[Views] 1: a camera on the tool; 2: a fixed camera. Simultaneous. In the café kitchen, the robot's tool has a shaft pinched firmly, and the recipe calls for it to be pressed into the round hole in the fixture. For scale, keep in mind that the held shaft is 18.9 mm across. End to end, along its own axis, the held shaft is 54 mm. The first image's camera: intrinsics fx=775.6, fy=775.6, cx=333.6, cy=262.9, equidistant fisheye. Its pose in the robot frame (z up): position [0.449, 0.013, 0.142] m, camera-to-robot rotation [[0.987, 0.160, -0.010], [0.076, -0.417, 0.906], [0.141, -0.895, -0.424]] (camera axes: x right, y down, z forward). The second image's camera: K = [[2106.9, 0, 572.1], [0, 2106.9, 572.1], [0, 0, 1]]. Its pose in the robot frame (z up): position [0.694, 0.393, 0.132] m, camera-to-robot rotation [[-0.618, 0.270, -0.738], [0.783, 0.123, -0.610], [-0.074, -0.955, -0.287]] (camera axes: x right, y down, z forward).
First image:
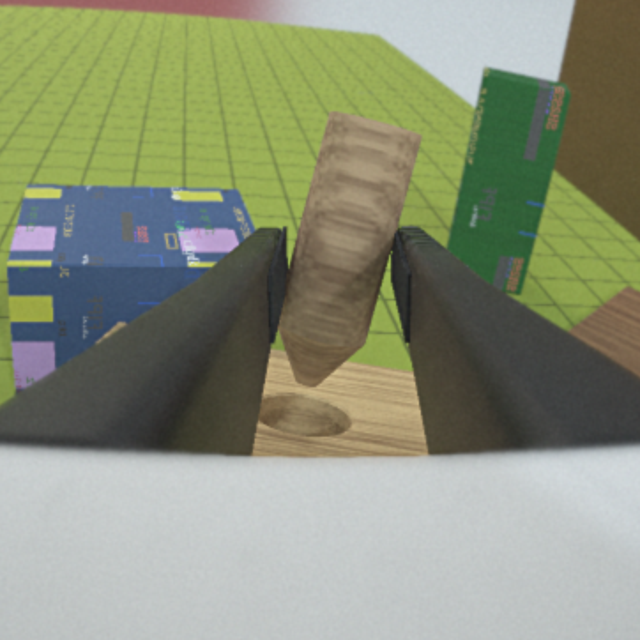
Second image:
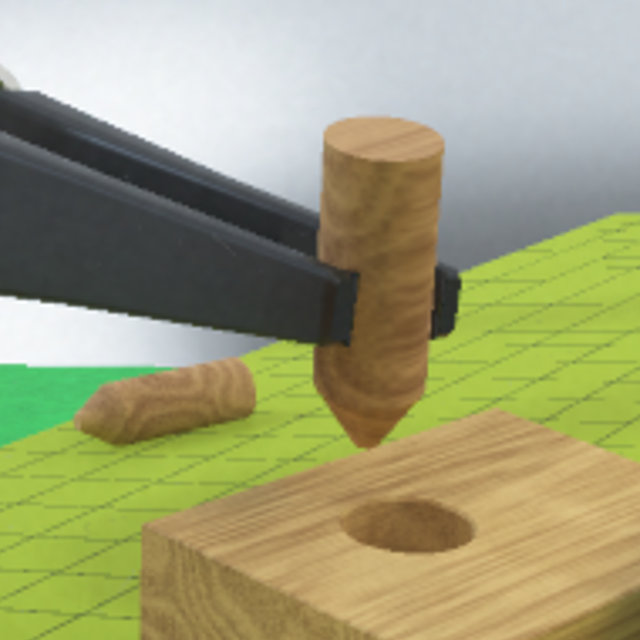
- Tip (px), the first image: (306, 383)
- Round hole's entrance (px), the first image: (302, 413)
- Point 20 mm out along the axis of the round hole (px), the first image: (315, 329)
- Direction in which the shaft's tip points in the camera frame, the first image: [-0.26, 0.96, 0.13]
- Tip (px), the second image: (366, 442)
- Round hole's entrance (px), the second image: (408, 524)
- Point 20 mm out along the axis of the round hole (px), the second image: (416, 414)
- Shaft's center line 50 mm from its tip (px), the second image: (382, 164)
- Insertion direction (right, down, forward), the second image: [-0.10, 0.90, 0.42]
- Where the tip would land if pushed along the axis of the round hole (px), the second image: (361, 504)
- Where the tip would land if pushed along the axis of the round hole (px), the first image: (298, 433)
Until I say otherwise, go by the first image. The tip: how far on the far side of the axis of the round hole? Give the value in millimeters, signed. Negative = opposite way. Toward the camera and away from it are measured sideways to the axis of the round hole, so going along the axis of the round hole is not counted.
-10.7
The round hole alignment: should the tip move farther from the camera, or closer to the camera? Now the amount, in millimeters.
Farther, 10.7 mm
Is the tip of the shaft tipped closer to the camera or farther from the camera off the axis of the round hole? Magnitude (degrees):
Closer, 4.5°
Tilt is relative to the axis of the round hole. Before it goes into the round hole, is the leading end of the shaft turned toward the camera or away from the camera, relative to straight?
toward
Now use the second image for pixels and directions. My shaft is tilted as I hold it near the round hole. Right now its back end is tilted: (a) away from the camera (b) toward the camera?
b
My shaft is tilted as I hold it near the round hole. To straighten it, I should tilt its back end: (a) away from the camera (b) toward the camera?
a
